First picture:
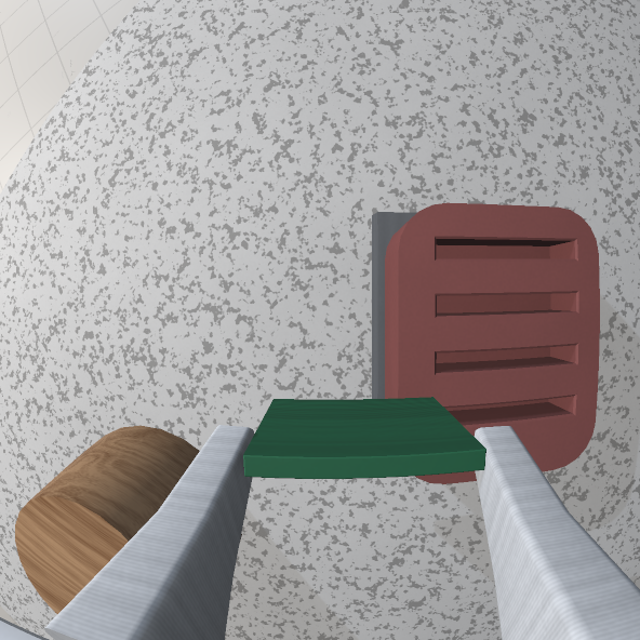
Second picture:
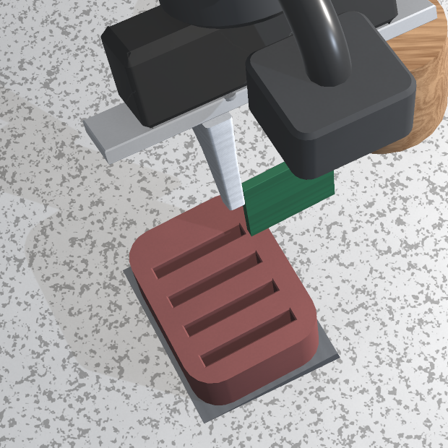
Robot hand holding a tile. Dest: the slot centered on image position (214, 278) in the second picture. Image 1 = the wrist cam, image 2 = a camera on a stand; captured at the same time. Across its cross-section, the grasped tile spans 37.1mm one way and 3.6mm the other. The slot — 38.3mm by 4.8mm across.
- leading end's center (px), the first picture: [354, 406]
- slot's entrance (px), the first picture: [511, 359]
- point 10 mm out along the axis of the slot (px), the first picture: [527, 365]
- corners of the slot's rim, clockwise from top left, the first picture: [437, 353], [576, 345], [576, 363], [436, 373]
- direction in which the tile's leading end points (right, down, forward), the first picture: [-0.08, 0.09, 0.99]
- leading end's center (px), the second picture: [291, 211]
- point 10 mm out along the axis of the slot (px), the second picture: [211, 268]
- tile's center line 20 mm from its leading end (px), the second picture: [288, 188]
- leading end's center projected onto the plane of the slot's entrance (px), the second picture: [291, 214]
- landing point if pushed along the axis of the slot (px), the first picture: [353, 404]

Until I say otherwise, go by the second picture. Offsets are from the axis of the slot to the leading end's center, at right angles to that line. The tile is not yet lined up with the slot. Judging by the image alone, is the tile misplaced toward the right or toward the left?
Toward the right

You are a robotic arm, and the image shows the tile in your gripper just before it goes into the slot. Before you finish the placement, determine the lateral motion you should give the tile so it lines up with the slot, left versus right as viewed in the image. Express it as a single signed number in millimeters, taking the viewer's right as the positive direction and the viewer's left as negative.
-34 mm

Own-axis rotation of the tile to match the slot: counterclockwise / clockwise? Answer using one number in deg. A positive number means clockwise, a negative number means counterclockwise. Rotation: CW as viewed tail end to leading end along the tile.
0

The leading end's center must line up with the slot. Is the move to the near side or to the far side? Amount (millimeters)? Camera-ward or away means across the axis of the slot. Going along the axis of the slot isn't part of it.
21 mm to the near side

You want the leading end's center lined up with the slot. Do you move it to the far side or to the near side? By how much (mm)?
21 mm to the near side

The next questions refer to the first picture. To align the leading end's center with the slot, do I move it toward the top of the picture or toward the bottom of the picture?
up

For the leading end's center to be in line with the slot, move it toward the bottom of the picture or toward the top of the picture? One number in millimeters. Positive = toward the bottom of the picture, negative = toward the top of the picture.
-9
